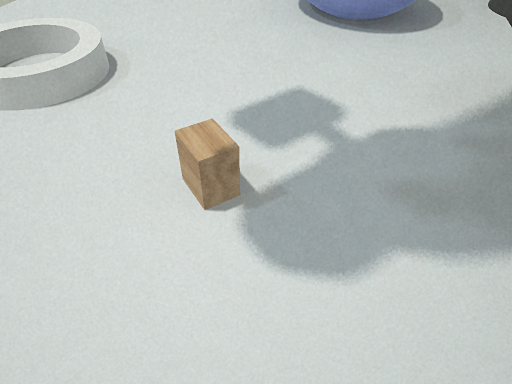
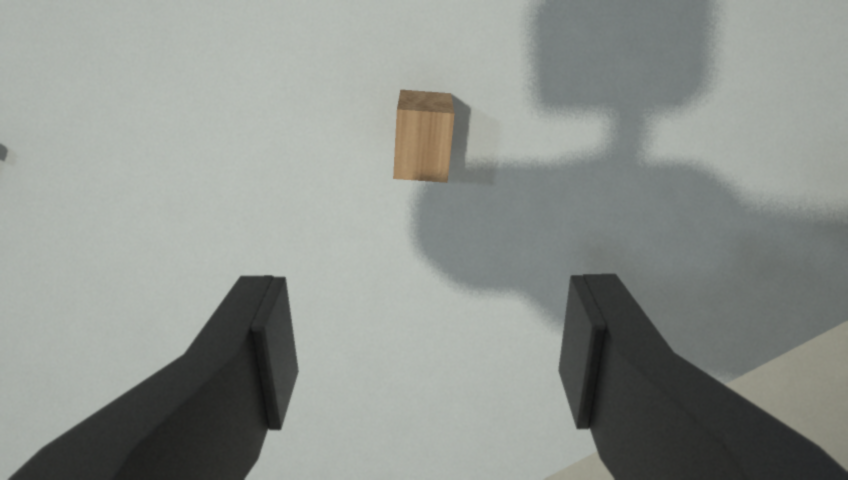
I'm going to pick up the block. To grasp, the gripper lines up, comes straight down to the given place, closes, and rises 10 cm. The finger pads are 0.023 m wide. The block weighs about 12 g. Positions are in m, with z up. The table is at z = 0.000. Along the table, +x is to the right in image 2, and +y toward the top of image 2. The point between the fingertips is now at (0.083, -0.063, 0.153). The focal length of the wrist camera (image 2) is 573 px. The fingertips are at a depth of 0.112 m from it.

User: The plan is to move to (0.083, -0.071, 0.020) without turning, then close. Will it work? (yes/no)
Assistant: yes

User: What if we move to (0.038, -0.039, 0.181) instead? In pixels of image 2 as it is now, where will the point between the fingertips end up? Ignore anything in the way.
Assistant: (89, 299)

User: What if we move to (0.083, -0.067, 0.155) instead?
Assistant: (428, 347)

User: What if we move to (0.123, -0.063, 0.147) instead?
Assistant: (620, 306)

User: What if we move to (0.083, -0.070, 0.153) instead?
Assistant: (428, 353)

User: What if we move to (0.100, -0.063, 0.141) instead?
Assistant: (503, 293)

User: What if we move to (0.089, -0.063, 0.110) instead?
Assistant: (449, 227)

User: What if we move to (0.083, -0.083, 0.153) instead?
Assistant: (427, 403)
